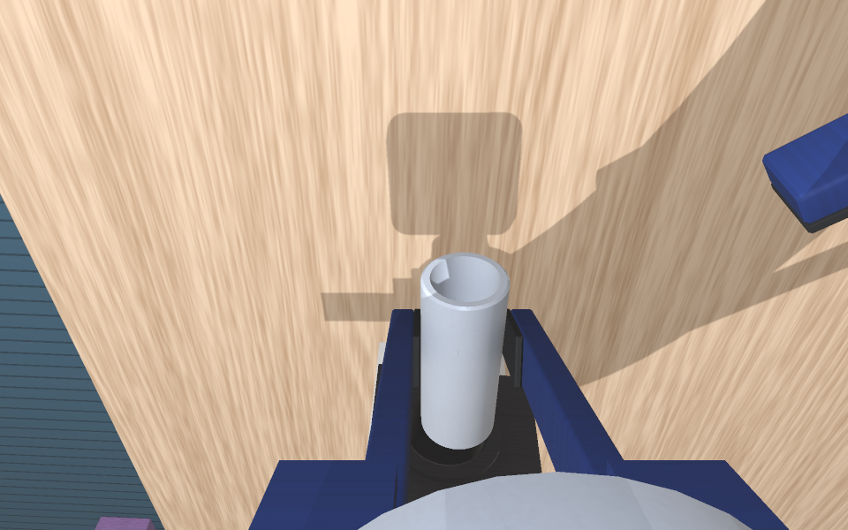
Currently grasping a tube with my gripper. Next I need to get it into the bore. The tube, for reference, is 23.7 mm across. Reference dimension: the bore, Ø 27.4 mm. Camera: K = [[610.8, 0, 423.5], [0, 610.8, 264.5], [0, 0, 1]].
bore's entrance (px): (446, 427)
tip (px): (457, 418)
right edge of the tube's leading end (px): (493, 424)
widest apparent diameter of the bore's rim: 80 px
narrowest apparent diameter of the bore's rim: 66 px
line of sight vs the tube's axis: 37°
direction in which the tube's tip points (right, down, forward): [0.00, 0.78, 0.63]
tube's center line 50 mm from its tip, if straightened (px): (482, 306)
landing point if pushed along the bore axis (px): (452, 440)

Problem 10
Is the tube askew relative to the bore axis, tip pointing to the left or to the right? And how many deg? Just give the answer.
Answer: right, 6°

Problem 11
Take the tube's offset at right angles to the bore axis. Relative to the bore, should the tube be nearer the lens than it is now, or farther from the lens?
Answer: Farther

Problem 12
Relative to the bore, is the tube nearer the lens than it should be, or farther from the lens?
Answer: Nearer
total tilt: 6°
